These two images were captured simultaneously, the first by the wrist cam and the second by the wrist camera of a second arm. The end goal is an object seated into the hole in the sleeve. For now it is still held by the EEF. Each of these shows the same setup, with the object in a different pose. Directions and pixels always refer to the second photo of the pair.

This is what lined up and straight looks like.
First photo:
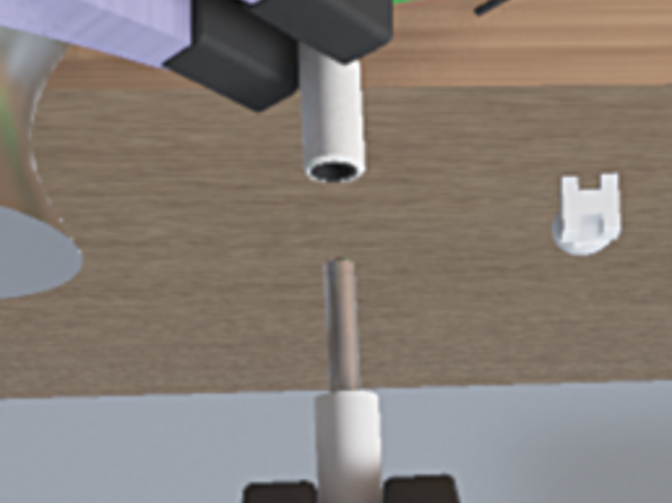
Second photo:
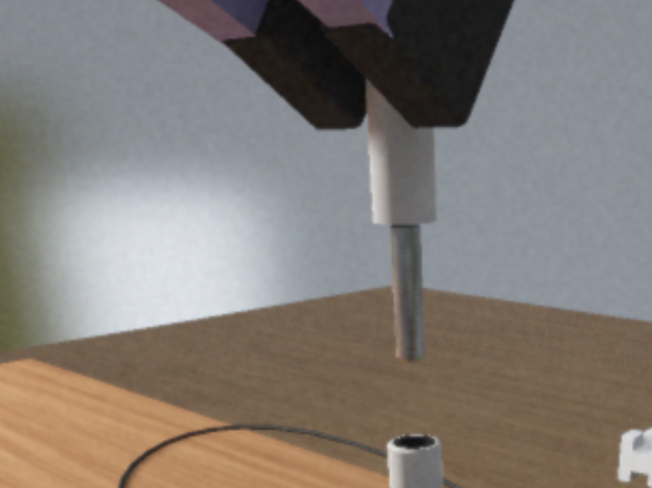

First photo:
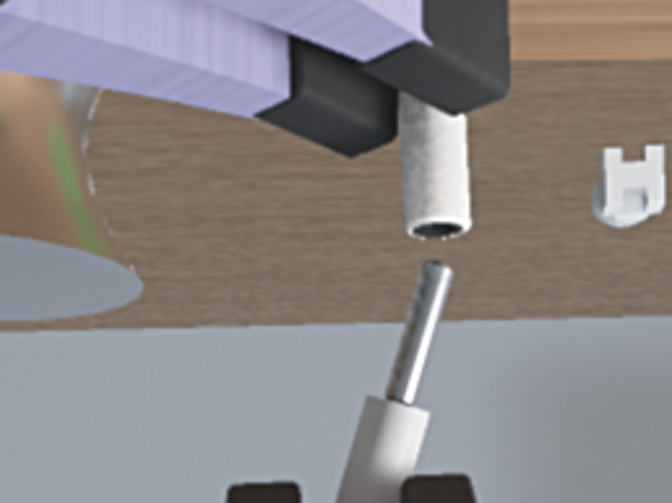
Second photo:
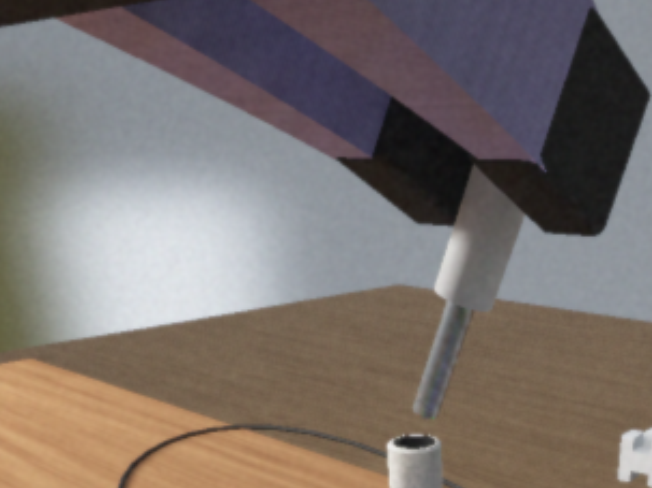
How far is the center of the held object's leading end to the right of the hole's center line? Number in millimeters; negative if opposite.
2

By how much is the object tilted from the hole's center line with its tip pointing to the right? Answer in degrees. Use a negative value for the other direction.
-19
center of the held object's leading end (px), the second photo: [424, 415]
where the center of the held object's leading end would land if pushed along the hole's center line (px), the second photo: [425, 437]
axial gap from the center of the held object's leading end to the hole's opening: 3 mm

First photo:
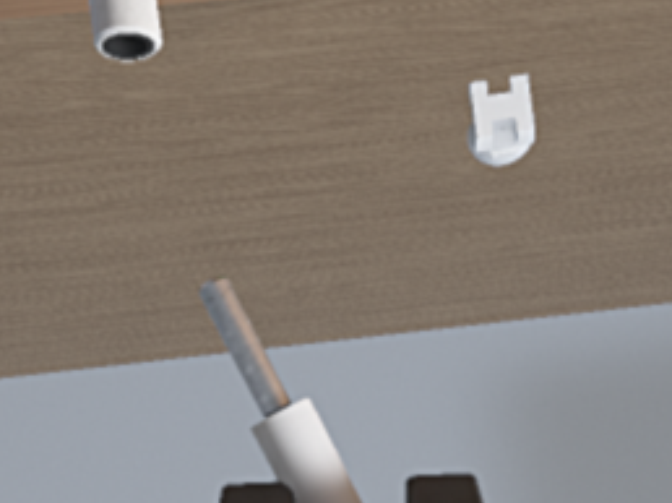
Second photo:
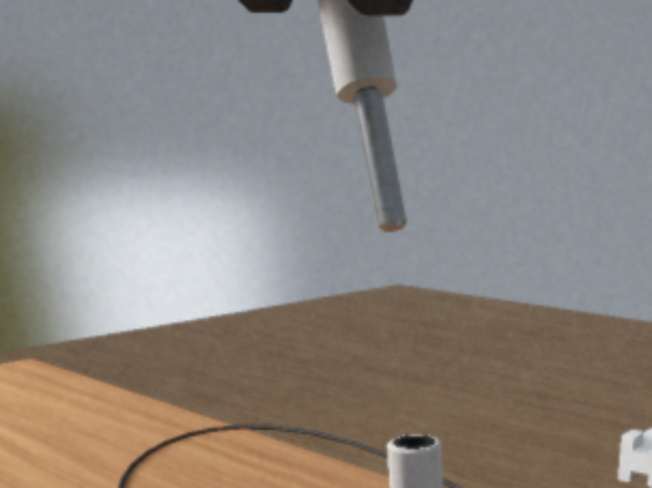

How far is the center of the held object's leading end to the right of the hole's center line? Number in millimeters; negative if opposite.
-2

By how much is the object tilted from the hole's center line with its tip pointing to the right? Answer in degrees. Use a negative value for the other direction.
9
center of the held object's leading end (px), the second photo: [393, 229]
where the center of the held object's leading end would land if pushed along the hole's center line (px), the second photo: [403, 428]
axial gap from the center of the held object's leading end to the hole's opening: 28 mm

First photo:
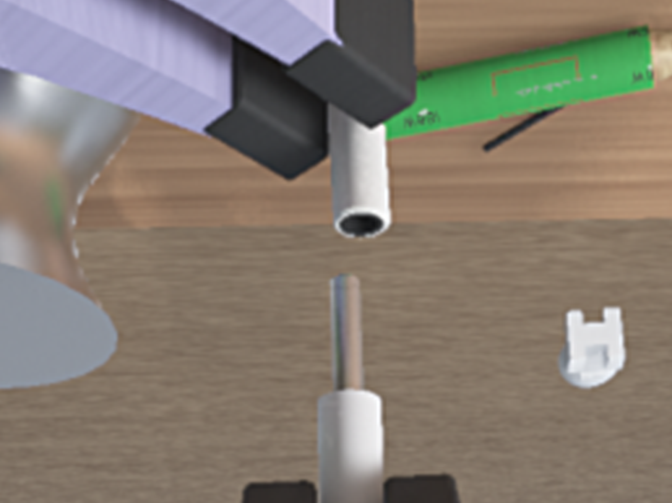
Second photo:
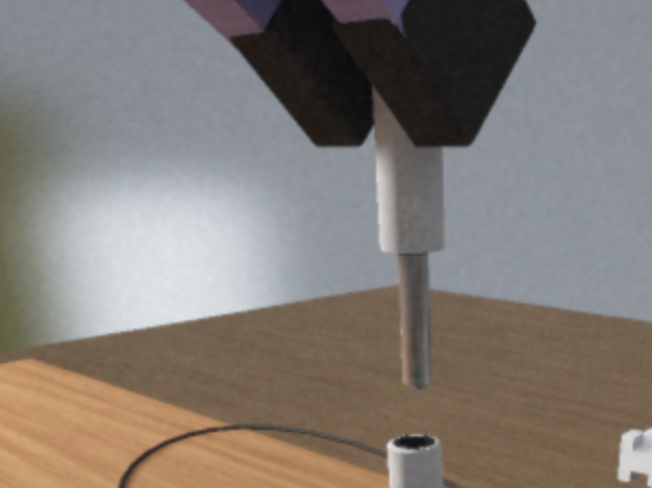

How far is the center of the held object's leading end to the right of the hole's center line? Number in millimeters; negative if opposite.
1

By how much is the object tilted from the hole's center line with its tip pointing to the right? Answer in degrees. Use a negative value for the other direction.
0
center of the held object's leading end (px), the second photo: [417, 386]
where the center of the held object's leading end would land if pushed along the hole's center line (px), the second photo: [419, 448]
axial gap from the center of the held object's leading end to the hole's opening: 9 mm

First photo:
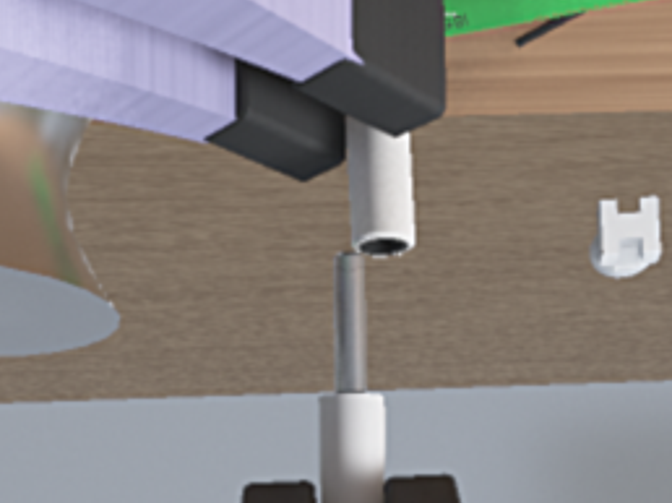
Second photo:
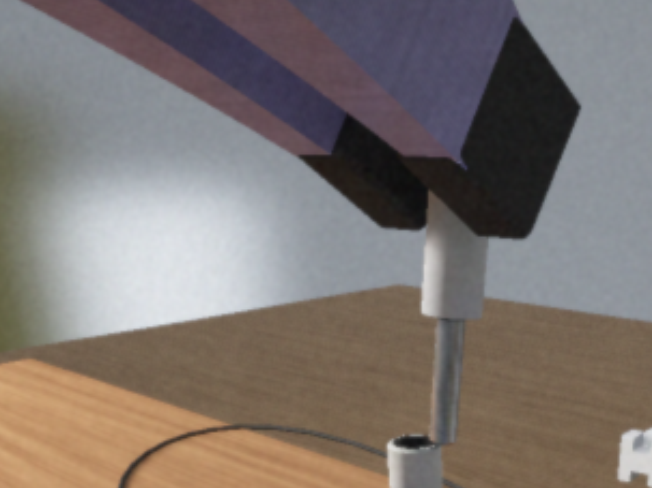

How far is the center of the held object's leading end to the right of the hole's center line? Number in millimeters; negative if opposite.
4

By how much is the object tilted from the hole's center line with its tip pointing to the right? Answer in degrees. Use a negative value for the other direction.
-6
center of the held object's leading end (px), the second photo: [442, 443]
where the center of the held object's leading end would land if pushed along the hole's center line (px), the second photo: [442, 445]
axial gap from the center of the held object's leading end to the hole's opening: 0 mm

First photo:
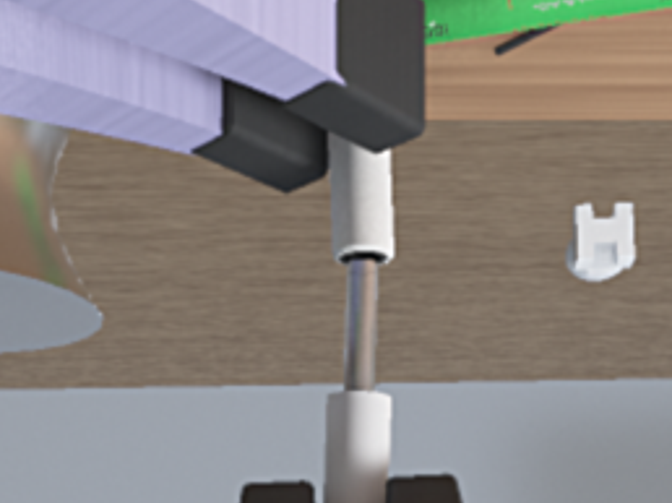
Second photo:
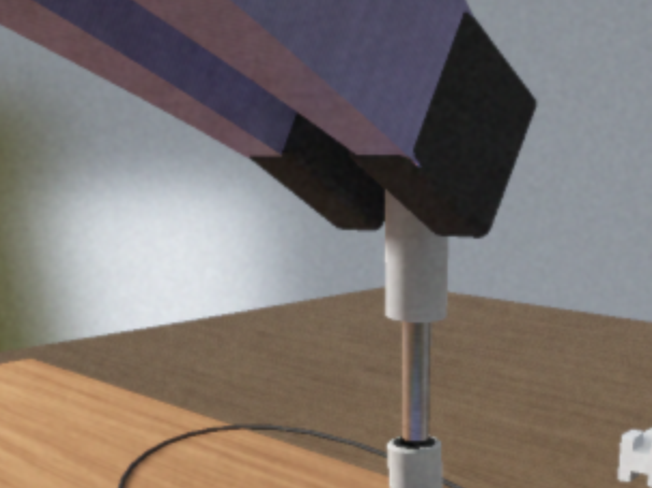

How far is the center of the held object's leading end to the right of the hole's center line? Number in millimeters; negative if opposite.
0

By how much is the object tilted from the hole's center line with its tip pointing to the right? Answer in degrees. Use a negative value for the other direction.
-3
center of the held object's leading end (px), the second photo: [415, 440]
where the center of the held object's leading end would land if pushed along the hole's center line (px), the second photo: [415, 441]
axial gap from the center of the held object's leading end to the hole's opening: 0 mm
